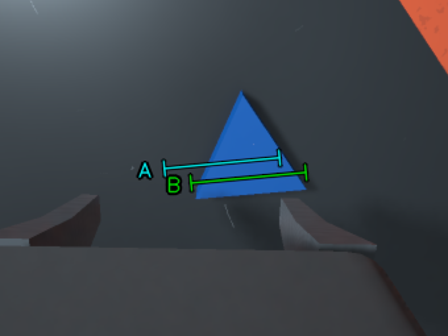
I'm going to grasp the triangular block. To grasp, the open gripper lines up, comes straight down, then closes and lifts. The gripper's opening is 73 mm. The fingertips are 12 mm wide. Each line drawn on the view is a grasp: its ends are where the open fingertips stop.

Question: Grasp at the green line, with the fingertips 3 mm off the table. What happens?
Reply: It's held firmly, and lifts cleanly.
